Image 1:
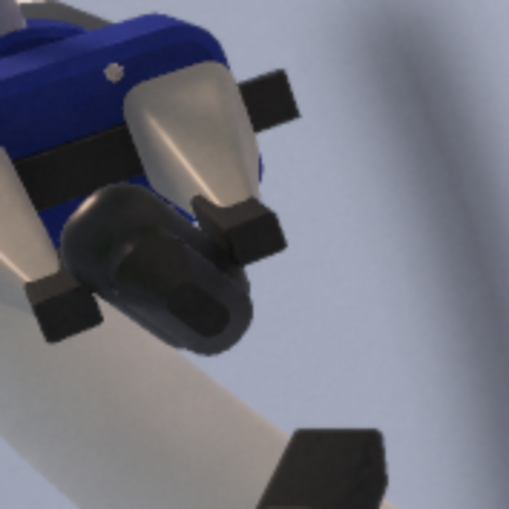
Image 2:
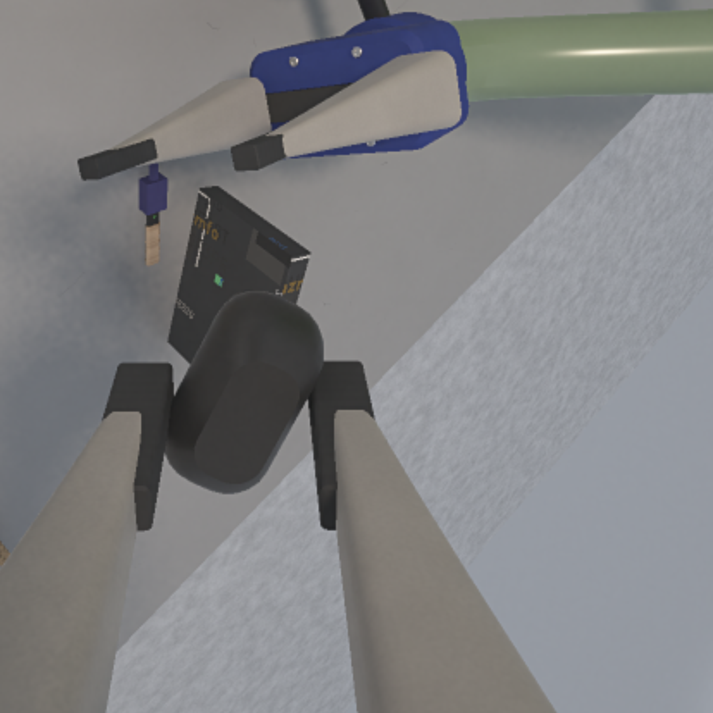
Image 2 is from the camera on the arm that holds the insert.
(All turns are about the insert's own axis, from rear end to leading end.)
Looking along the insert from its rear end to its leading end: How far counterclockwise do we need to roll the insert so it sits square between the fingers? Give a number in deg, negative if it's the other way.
28
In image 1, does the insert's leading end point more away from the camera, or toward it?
Toward
